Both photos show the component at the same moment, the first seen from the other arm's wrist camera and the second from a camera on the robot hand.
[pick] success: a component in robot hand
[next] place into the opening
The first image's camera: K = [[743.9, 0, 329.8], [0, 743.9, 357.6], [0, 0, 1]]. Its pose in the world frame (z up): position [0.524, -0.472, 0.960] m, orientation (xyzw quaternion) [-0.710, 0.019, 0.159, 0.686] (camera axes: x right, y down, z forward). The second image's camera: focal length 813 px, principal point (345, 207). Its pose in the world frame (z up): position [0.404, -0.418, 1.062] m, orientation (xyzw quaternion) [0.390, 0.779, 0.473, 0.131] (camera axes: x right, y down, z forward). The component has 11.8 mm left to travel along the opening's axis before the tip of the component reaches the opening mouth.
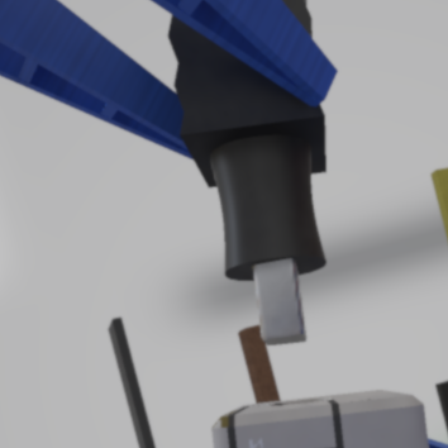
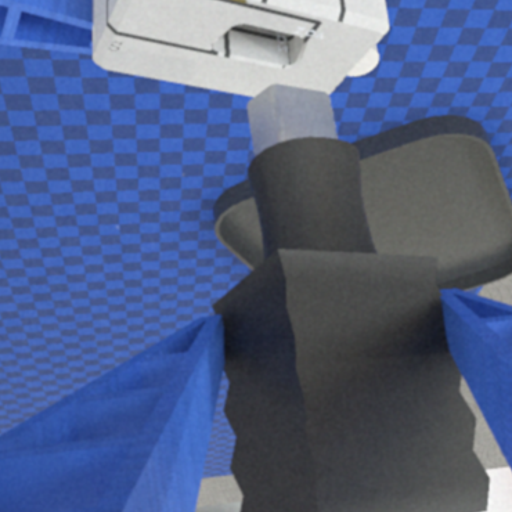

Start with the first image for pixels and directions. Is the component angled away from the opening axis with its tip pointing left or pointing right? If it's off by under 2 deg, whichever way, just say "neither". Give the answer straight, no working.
neither

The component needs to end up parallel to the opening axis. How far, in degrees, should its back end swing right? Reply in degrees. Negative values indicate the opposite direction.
1

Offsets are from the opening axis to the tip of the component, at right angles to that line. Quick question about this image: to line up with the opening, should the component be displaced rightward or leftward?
It should be displaced rightward.

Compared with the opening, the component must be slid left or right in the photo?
Right

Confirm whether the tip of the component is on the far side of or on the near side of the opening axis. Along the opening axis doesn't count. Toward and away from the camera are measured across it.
far side

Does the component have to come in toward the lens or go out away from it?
in

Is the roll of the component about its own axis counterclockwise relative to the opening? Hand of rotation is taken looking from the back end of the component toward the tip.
no

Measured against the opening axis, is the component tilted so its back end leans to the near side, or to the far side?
far side

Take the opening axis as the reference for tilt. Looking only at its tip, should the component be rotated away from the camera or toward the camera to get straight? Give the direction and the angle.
Away from the camera, 3°
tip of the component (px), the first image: (285, 340)
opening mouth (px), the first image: (301, 401)
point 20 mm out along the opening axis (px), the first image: (289, 294)
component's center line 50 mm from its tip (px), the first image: (252, 89)
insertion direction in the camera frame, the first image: [0.11, 0.99, -0.02]
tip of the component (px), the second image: (291, 98)
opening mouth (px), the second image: (261, 46)
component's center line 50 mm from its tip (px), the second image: (337, 358)
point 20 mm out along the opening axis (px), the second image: (270, 137)
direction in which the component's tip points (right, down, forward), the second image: [-0.17, -0.90, 0.39]
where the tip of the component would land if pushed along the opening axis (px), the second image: (286, 46)
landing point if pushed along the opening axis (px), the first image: (292, 401)

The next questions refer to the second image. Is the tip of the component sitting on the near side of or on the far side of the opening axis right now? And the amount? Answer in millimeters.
far side, 1 mm
